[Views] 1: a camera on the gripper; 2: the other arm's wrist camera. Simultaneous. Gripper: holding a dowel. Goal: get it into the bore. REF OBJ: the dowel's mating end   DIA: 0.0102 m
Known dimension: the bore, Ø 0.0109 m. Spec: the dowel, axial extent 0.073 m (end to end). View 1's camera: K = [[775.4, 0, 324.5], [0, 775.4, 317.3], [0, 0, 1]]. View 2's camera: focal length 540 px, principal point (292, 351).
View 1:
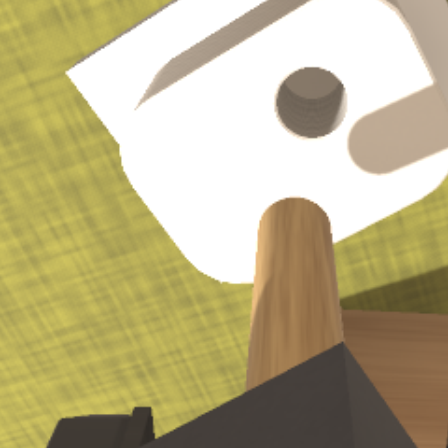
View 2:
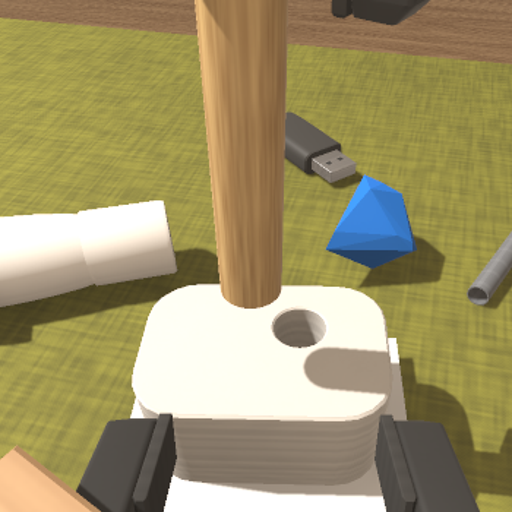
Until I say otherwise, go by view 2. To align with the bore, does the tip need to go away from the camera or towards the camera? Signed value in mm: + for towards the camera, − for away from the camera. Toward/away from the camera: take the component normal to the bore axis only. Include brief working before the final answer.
View 2: tip at (251, 287), bore at (299, 326)
View 1: tip at (294, 231), bore at (312, 104)
Let g be the gap along the axis, d the offset away from view 2's camera, and s the offset to the right in view 2
s ≈ -8.8 mm
In view 2 it looks 6.4 mm out along the axis: 0.69 g + 0.73 d + 0.04 s = 6.4
In view 1 it looks 17.0 mm out along the axis: 0.29 g - 0.8 d - 0.52 s = 17.0
Solving: g = 18.9 mm, d = -8.7 mm
So: -8.7

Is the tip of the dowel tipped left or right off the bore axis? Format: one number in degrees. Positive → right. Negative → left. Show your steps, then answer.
Tip at (251, 287)
30 mm back along its center line: (245, 108)
If it were straight, that would be at (237, 109)
The difference has a component of 8.2 px right
At about 7.99 px/mm, that's 8.2 / 7.99 = 1.0 mm
Its tail end leans asin(1.0 / 30) = 2° that way, so its tip points left
So: -2
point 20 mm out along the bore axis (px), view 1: (312, 150)
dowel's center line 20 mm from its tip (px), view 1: (296, 302)
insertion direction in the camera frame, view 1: [-0.02, -0.54, 0.84]
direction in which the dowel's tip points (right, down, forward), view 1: [-0.04, -0.51, 0.86]
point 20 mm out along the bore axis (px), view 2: (301, 248)
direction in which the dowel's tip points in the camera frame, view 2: [-0.03, 0.66, 0.75]
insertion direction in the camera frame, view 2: [0.00, 0.65, 0.76]
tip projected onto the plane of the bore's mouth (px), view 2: (256, 360)
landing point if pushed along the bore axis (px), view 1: (296, 178)

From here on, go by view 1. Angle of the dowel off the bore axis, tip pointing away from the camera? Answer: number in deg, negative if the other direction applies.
2

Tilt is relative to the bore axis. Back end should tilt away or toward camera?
away

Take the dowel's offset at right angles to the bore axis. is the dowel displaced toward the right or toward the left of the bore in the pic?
toward the left

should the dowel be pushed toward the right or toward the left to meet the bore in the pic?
toward the right
